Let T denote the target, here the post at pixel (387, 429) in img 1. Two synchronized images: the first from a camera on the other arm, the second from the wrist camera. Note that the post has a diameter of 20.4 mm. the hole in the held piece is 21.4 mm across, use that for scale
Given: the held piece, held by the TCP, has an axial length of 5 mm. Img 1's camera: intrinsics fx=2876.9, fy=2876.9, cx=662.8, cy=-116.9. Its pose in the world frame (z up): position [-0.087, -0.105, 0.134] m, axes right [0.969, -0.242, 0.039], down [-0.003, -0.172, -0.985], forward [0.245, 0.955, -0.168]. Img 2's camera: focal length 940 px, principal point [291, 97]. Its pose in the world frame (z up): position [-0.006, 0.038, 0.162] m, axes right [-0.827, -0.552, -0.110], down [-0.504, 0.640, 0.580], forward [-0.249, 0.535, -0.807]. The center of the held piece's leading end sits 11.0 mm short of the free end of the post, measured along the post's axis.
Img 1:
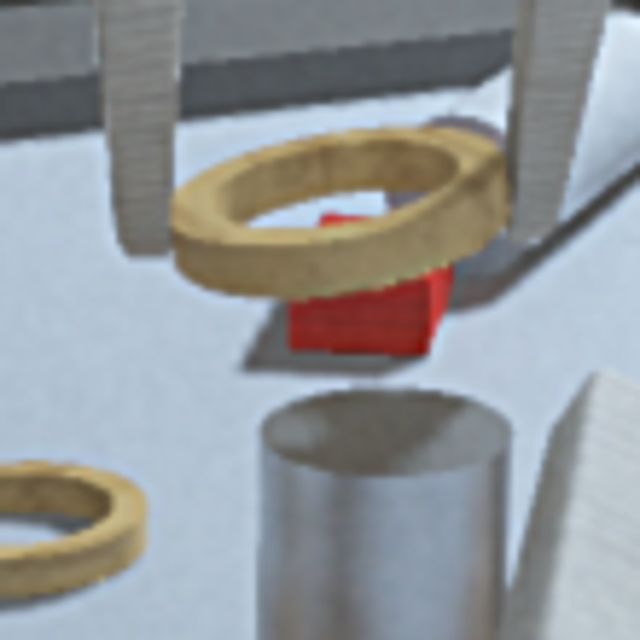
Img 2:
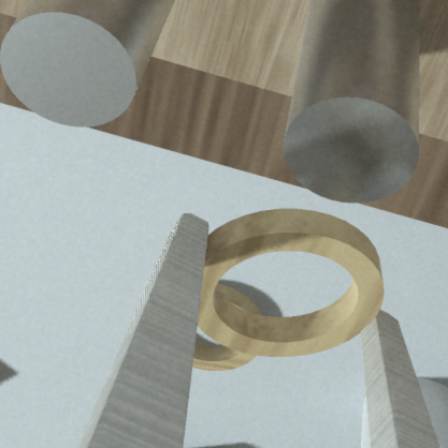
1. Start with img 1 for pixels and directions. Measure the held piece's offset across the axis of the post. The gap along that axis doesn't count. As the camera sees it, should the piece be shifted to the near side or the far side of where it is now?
the near side
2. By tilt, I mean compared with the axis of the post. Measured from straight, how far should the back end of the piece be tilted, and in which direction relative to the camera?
3°, away from the camera
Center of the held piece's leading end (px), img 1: [343, 235]
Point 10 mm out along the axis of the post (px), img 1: [389, 310]
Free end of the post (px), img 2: [350, 152]
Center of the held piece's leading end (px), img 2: [284, 273]
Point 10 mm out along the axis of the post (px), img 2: [346, 196]
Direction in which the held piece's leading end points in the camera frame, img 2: [-0.04, -0.64, 0.77]
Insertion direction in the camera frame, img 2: [0.11, -0.58, 0.81]
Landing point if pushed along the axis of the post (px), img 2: [292, 223]
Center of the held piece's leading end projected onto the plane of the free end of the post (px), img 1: [340, 357]
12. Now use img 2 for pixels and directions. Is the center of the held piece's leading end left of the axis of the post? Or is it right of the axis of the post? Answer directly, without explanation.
Left
